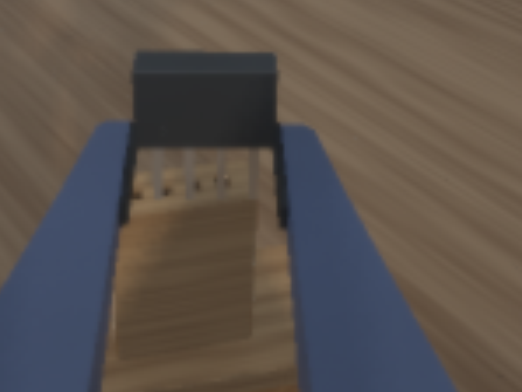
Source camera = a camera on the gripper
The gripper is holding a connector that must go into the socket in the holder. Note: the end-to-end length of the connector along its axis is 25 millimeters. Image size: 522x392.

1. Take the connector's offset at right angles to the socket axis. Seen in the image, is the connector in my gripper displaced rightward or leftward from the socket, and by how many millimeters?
Rightward, 4.4 mm
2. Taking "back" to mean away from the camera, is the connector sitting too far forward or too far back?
too far forward
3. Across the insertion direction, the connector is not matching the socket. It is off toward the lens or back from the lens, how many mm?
Toward the lens, 6.8 mm.
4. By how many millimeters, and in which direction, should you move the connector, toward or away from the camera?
6.8 mm away from the camera
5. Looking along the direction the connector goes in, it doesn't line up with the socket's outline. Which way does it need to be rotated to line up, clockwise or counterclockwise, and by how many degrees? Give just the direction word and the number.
counterclockwise 13
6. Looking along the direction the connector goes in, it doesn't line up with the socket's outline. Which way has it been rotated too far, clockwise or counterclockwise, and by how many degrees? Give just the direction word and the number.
clockwise 13
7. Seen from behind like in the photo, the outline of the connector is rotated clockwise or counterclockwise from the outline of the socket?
clockwise
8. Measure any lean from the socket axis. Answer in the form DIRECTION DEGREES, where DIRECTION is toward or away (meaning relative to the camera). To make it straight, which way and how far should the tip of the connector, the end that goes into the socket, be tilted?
away 3
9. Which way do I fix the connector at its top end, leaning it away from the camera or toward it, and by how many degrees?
Toward the camera, 3°
